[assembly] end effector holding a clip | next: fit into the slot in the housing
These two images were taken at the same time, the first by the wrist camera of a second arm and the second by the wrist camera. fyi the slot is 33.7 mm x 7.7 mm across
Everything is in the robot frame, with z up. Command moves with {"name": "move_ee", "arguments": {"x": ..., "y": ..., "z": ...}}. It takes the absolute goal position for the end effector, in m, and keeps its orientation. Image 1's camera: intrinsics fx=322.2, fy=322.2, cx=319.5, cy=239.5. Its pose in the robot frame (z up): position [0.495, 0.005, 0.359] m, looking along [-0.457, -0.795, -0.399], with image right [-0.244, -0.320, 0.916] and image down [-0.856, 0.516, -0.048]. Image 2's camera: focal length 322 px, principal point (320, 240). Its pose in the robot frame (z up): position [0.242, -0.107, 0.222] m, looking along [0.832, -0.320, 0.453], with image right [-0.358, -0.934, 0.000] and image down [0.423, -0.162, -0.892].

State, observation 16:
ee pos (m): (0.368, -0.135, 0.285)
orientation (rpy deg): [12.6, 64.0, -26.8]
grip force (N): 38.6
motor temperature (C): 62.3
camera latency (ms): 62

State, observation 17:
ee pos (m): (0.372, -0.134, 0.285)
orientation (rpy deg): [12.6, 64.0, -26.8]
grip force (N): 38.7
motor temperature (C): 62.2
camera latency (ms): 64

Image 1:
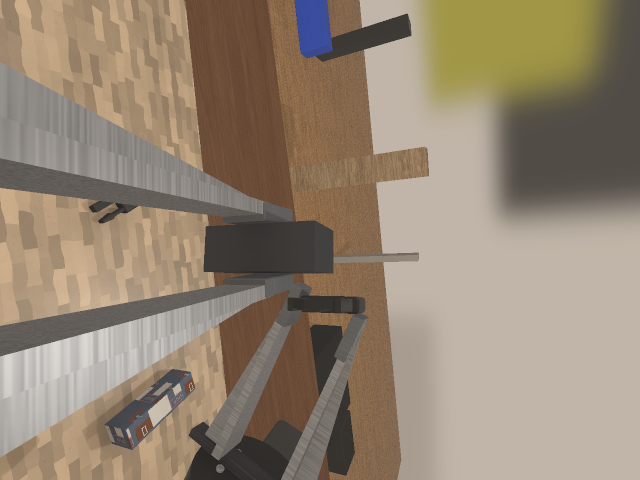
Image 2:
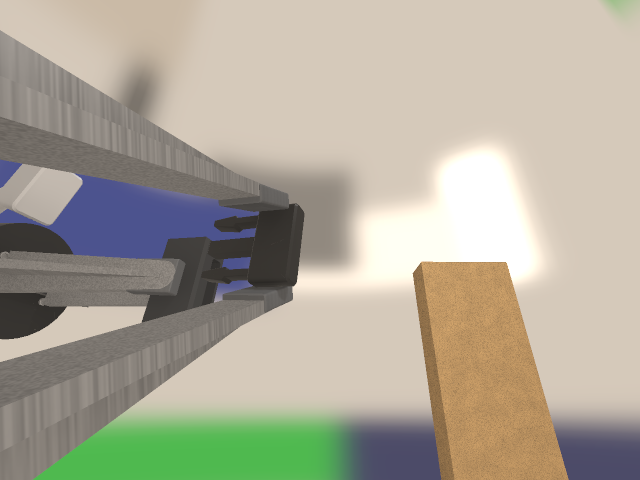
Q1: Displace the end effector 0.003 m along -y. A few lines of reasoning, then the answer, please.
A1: Now at (0.372, -0.134, 0.285)
Move by (0.000, -0.003, 0.000)
x: 0.372 + 0.000 = 0.372
y: -0.134 - 0.003 = -0.137
z: 0.285 + 0.000 = 0.285
So: {"name": "move_ee", "arguments": {"x": 0.372, "y": -0.137, "z": 0.285}}

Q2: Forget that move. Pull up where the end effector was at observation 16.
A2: (0.368, -0.135, 0.285)
